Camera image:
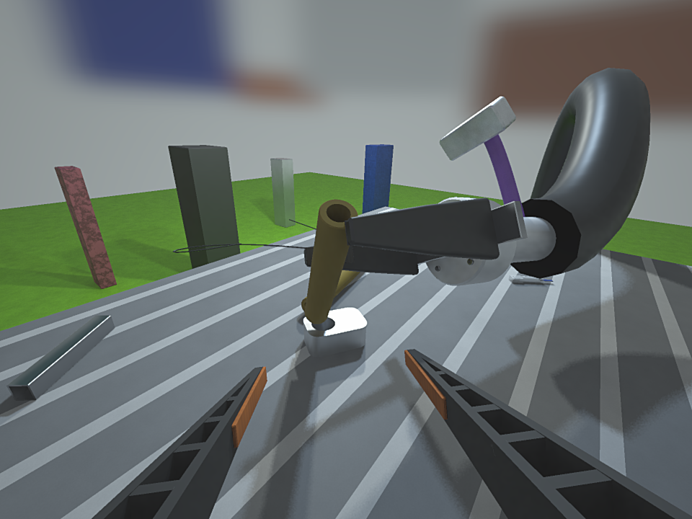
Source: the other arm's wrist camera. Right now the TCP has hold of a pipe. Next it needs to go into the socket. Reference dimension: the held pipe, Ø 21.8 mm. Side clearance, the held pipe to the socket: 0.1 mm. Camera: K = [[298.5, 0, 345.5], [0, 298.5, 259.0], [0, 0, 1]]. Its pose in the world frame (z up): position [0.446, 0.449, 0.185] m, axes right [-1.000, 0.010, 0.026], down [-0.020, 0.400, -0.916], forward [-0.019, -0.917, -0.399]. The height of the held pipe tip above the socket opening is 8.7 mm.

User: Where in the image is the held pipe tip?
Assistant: (316, 312)
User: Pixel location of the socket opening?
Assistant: (323, 323)
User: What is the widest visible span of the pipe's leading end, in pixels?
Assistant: 24
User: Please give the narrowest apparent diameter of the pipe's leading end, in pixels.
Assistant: 22
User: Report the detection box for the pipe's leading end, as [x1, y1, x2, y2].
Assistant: [304, 302, 328, 324]
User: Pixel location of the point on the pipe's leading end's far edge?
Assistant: (317, 302)
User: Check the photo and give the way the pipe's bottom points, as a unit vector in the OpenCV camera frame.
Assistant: [-0.17, 0.55, 0.82]
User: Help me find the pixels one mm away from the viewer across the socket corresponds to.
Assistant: 0.7
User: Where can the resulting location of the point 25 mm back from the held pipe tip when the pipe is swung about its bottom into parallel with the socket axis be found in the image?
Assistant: (316, 288)
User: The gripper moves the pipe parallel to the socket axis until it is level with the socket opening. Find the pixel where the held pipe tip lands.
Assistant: (316, 320)
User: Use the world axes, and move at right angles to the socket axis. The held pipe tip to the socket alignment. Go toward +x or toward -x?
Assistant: -x
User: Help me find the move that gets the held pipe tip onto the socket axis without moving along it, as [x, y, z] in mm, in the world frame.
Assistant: [-6.4, 4.1, 0.0]
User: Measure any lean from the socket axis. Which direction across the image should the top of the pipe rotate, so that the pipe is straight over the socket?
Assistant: Left
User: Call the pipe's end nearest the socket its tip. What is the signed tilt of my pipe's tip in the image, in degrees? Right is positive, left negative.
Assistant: -6°
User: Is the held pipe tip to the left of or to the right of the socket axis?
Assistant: left
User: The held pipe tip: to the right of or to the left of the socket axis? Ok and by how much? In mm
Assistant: 6.1 mm left
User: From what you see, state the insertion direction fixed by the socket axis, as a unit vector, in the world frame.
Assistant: [0.00, 0.00, -1.00]
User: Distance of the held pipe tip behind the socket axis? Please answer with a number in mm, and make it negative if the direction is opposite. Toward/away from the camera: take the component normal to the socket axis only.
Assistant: +4.5
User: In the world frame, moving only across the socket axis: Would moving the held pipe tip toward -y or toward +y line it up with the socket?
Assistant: +y
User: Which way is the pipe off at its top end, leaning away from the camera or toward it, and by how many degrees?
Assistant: Toward the camera, 33°
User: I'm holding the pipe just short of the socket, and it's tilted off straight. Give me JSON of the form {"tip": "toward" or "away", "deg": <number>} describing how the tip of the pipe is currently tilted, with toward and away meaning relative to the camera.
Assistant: {"tip": "away", "deg": 33}
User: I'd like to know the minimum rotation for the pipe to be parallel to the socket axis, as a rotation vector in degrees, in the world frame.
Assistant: [32, 9, 0]
